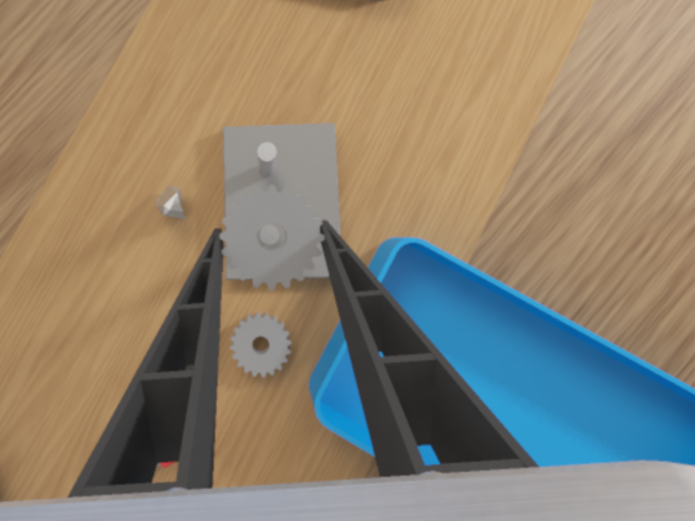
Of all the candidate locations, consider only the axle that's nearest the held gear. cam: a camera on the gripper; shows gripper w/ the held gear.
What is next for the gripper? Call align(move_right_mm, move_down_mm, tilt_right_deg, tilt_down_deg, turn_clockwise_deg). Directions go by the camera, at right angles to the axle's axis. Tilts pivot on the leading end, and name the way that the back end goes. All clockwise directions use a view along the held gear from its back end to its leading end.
align(0.0, 0.0, 0, -4, 0)

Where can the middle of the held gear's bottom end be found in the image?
(271, 235)

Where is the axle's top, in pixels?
(269, 234)

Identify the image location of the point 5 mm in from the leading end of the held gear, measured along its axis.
(271, 236)

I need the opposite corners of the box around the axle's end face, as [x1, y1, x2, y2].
[260, 225, 279, 244]

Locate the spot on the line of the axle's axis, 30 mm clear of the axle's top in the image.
(270, 234)

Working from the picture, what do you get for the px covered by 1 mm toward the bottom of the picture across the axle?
2.2

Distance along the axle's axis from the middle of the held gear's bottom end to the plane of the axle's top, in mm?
Can't tell exactly when looking along the axis: roughly 33 to 56 mm. A look from the side would help.

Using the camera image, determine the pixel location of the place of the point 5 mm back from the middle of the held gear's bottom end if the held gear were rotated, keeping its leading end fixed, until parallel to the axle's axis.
(271, 235)

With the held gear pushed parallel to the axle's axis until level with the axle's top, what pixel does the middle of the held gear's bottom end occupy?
(269, 235)

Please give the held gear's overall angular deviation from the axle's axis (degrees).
4
